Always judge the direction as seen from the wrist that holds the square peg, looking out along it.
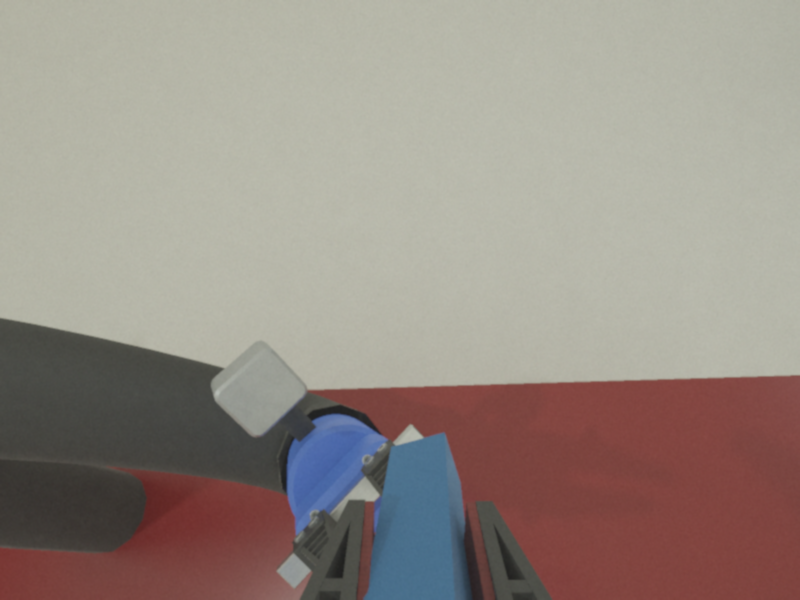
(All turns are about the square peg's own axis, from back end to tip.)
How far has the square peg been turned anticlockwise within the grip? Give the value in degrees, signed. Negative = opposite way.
18.1

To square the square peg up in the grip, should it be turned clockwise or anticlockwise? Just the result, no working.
Clockwise
